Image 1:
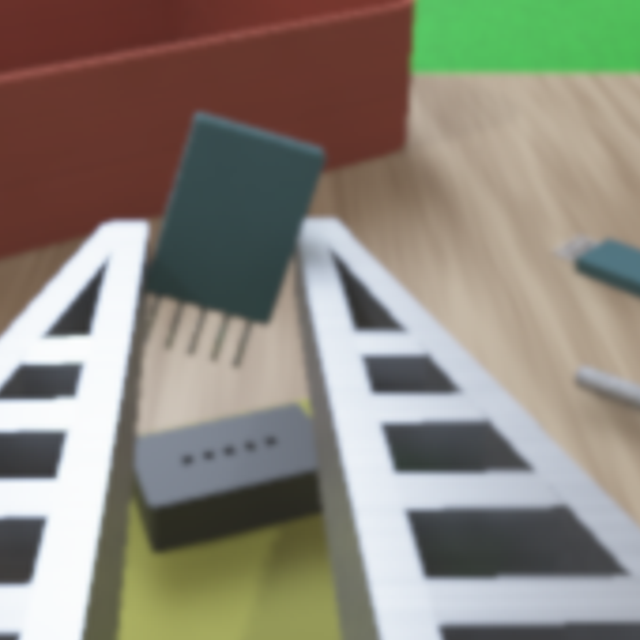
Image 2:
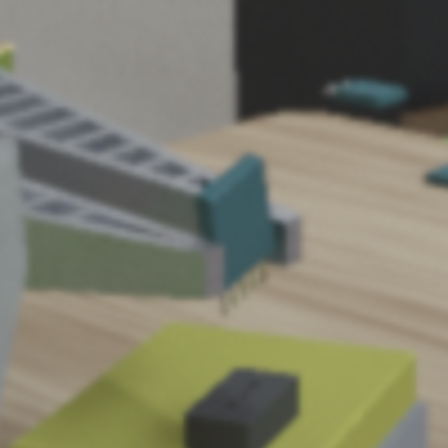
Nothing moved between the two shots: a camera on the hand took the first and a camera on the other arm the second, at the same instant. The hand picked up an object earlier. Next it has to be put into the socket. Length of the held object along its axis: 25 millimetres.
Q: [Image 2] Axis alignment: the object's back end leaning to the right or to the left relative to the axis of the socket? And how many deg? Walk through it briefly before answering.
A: Leading end at (244, 297)
20 mm back along its center line: (232, 201)
If it were straight, that would be at (241, 181)
The difference has a component of 9.3 px to the left
At about 6.15 px/mm, that's 9.3 / 6.15 = 1.5 mm
Its back end leans asin(1.5 / 20) = 4° that way, so its leading end points to the right
Answer: 4° left
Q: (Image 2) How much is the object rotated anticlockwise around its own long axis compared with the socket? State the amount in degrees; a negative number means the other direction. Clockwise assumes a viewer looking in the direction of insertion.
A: -17
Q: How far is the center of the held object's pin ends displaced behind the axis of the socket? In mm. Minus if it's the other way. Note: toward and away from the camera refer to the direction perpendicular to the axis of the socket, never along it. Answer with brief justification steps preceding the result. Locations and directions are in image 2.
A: Image 2: leading end at (244, 297), socket at (242, 394)
Image 1: leading end at (190, 354), socket at (229, 450)
Let g be the gap along the axis, d the offset away from image 2's camera, and s the offset to the right in image 2
s ≈ 0.8 mm
In image 2 it looks 15.8 mm out along the axis: 0.93 g + 0.38 d = 15.8
In image 1 it looks -4.0 mm across the axis (right is positive): -0.75 d - 0.66 s = -4.0
Solving: g = 15.1 mm, d = 4.6 mm
Answer: 4.6
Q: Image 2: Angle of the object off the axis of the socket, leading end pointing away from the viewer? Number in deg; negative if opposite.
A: 20
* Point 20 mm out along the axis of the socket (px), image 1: (226, 302)
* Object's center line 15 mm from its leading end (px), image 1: (231, 226)
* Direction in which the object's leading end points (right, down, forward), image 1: [-0.29, 0.93, 0.23]
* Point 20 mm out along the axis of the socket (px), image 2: (239, 279)
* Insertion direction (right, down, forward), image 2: [0.02, 0.98, 0.21]
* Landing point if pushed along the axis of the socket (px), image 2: (247, 383)
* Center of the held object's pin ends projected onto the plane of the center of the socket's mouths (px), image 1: (194, 465)
